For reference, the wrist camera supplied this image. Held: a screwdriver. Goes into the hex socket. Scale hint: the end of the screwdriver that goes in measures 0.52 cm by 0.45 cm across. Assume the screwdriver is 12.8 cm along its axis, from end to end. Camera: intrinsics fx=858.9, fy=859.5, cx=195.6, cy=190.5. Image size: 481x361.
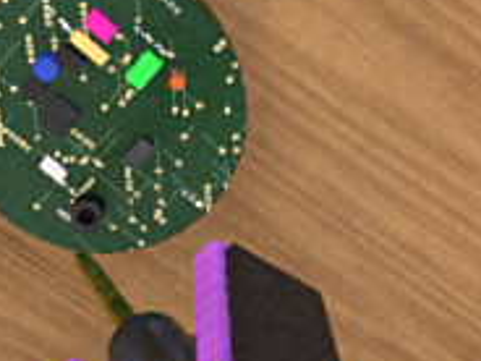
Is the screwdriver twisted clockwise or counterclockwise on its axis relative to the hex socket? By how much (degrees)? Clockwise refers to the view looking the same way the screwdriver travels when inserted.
Hard to tell from this view: probably between 30 degrees clockwise and 7 degrees counterclockwise. I'd look again from closer, or from another side.

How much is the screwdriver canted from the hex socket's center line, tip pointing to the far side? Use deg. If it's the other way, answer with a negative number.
17

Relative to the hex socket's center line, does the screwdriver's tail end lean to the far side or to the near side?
Near side

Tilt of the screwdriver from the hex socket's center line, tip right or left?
Left

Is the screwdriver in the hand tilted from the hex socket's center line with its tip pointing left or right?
Left

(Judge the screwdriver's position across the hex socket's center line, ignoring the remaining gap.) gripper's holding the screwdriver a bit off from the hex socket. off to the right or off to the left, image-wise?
to the right

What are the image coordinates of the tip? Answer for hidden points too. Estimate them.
(82,259)

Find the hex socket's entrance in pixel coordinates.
(86,217)

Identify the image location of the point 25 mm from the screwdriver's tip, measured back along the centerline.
(98,282)

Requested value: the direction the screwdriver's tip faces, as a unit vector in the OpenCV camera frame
[-0.28, -0.13, 0.95]

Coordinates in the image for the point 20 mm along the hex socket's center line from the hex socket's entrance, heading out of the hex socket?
(77,246)

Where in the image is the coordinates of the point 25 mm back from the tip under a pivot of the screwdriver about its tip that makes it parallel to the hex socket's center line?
(68,306)

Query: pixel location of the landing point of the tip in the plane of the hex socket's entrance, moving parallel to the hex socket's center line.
(92,222)

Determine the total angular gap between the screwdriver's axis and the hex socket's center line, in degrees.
20
